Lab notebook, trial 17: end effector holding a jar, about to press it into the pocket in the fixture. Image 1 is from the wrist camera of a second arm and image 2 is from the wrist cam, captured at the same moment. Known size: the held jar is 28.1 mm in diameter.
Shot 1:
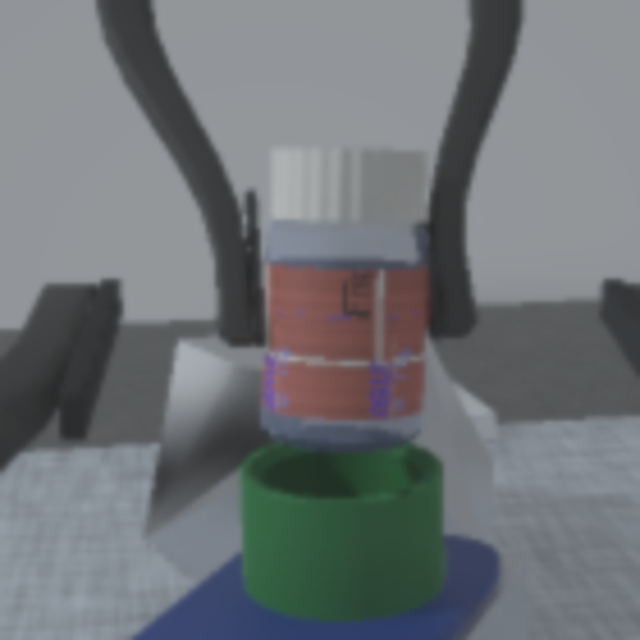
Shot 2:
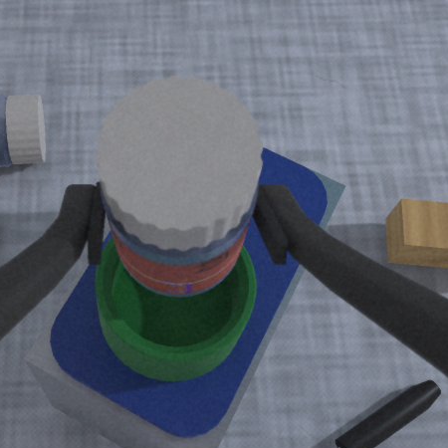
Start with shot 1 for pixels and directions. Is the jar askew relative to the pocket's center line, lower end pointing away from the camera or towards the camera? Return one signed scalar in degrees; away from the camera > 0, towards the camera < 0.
-6.9
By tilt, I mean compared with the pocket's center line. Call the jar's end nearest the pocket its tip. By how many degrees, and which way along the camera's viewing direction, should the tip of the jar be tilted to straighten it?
6.9° away from the camera
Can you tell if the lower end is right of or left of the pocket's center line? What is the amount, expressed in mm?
0.3 mm right
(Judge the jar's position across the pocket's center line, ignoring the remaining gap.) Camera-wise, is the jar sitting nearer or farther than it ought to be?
nearer
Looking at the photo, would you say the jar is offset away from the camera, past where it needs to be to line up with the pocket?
No
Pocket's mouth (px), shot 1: (341, 465)
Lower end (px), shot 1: (342, 438)
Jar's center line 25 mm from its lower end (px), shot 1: (345, 297)
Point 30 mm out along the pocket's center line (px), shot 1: (337, 305)
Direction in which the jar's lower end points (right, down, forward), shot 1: [-0.02, 0.99, 0.11]
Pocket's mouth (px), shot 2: (175, 280)
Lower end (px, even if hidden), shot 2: (178, 237)
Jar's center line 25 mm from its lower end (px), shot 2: (178, 201)
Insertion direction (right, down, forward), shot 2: [0.00, 0.43, 0.90]
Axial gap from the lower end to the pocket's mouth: 7.8 mm
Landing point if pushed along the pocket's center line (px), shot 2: (176, 249)
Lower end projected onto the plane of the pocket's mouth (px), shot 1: (343, 479)
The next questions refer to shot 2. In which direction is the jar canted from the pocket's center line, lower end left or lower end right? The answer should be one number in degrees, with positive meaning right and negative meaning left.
2.3
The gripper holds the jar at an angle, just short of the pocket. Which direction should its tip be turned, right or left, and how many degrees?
Left, 2.3 degrees
